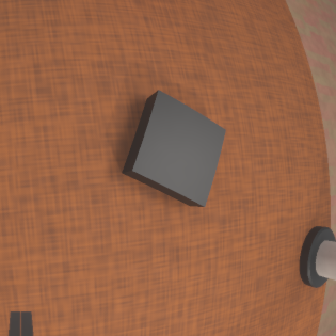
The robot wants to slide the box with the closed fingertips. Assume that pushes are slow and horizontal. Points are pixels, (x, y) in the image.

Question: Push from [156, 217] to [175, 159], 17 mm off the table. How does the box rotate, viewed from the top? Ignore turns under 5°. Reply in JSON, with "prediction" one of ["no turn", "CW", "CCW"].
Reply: {"prediction": "no turn"}
